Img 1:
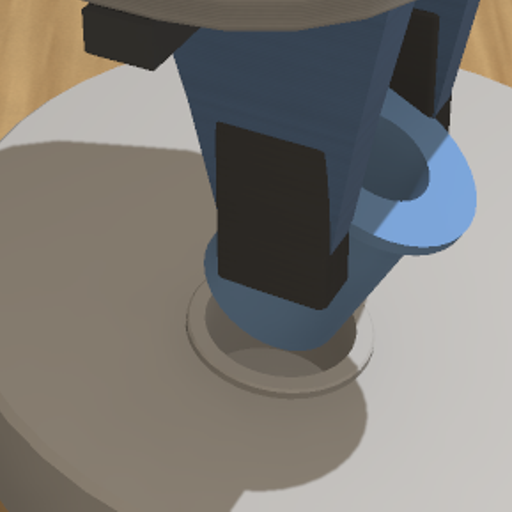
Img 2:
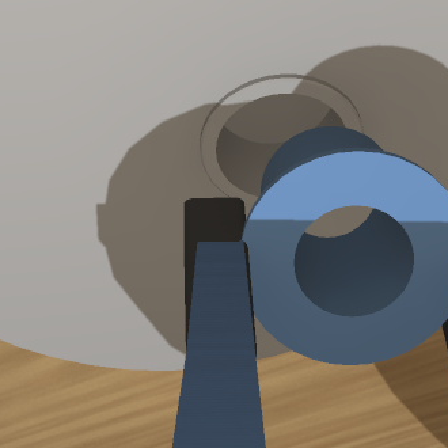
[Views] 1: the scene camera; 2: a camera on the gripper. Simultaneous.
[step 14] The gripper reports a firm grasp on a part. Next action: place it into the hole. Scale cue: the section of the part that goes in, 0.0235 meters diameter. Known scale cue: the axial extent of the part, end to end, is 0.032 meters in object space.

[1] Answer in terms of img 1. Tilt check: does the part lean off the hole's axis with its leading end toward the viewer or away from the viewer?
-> away
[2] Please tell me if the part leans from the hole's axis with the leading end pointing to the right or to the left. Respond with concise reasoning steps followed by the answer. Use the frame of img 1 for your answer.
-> Leading end at [273, 284]
30 mm back along its center line: [371, 163]
If it were straight, that would be at [295, 127]
The difference has a component of 80.3 px to the right
At about 7.14 px/mm, that's 80.3 / 7.14 = 11.2 mm
Its back end leans asin(11.2 / 30) = 22° that way, so its leading end points to the left
=> left
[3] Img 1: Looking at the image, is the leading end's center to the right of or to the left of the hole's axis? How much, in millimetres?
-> left, 1.9 mm
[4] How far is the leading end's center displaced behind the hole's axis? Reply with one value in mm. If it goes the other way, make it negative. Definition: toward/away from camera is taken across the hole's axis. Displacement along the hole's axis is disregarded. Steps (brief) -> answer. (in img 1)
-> Img 1: leading end at [273, 284], hole at [280, 321]
Img 2: leading end at [328, 192], hole at [282, 148]
Let g be the gap along the axis, d the offset away from img 1's camera, and s the offset to the right in img 1
s ≈ -1.9 mm
In img 1 it looks 5.3 mm out along the axis: 0.73 g + 0.68 d = 5.3
In img 2 it looks 6.7 mm across the axis (right is positive): -0.98 d - 0.17 s = 6.7
Solving: g = 13.3 mm, d = -6.5 mm
=> -6.5
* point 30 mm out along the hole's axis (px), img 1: [301, 175]
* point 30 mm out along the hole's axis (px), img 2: [300, 263]
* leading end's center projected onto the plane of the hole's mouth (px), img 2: [318, 146]
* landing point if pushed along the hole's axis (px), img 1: [264, 347]
